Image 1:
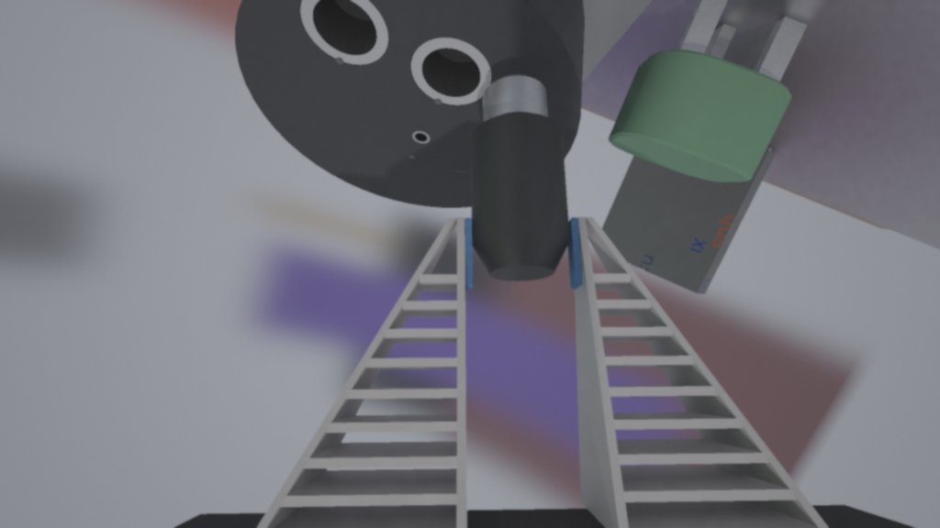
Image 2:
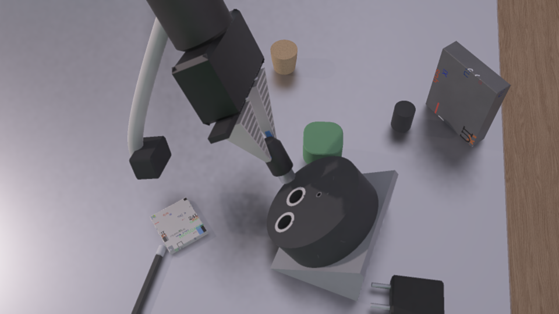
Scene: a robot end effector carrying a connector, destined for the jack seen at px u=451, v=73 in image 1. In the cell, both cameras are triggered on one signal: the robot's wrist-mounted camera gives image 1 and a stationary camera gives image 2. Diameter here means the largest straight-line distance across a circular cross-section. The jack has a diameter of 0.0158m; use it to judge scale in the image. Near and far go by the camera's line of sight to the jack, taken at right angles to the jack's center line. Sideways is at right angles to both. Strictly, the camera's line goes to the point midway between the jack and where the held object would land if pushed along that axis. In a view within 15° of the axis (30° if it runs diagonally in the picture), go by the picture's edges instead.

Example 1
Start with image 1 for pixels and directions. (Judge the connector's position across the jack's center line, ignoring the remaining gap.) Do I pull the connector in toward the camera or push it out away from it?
Push it out away from the camera, 5.9 mm.
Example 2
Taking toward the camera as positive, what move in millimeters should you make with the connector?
-5.9 mm
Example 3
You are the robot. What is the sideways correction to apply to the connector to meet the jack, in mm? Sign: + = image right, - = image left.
-16.5 mm
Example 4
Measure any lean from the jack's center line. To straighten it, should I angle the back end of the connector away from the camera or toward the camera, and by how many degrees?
Toward the camera, 9 degrees
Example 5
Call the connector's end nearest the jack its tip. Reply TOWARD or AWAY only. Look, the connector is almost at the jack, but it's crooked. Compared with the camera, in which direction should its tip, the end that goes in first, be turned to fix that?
AWAY
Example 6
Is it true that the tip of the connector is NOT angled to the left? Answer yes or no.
no
